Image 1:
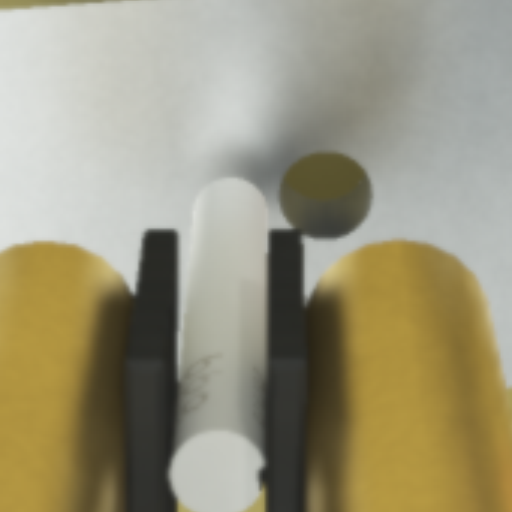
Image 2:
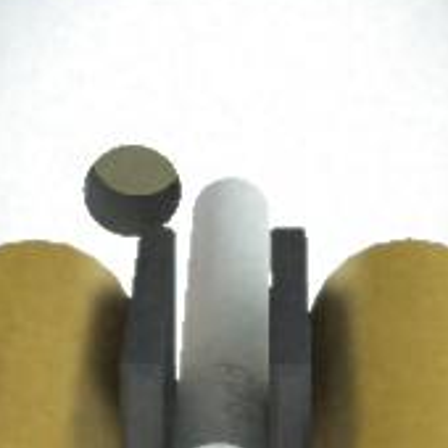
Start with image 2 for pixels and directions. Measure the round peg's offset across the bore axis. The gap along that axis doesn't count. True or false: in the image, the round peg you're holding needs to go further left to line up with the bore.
True
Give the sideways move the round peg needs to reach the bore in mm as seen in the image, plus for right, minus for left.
-7.5 mm
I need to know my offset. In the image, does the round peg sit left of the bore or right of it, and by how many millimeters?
Right of it, 7.5 mm
